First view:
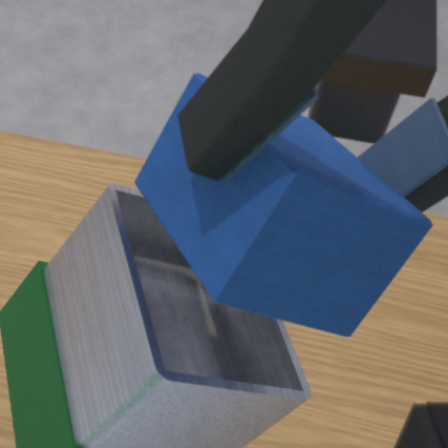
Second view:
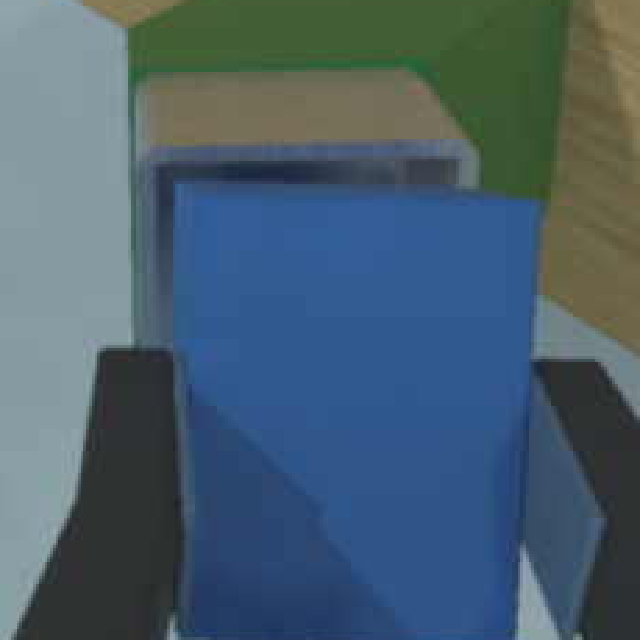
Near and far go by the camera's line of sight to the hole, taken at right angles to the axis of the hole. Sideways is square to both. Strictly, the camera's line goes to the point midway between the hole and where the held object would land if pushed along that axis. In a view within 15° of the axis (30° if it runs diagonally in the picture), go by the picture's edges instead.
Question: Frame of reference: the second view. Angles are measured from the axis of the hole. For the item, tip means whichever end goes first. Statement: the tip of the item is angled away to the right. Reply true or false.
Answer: false

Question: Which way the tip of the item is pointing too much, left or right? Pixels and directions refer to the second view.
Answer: It points too much to the left.

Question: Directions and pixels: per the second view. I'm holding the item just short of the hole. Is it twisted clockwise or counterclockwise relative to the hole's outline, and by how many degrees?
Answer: Clockwise, 3.1 degrees.

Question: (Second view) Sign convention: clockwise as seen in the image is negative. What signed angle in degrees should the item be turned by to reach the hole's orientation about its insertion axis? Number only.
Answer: 3.1

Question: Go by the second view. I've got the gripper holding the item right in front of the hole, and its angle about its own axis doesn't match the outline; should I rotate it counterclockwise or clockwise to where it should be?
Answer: Rotate it 3.1° counterclockwise.

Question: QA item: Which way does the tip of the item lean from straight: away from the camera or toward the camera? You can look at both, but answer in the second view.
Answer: The tip leans 16.6° away from the camera.

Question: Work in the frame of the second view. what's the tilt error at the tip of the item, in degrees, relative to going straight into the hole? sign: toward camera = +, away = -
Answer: -16.6°

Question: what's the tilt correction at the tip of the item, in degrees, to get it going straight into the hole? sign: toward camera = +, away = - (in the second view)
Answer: +16.6°
